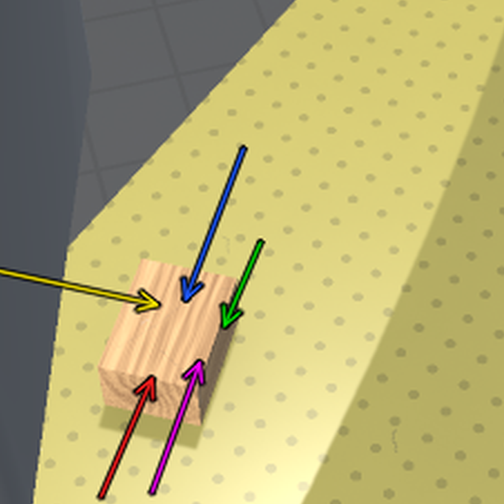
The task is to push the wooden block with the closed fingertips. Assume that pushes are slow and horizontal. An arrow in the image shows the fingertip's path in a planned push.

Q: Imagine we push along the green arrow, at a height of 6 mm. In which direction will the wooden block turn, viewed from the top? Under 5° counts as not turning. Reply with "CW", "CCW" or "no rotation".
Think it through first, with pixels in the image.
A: The push goes from (260, 242) to (224, 325).
In the image, it goes mostly down.
The center of mass is at (171, 341). Projected to the push's height, it's at (171, 346).
The push's line passes right of the center of mass.
Pushing down, right of the center of mass, turns it clockwise.
Answer: CW
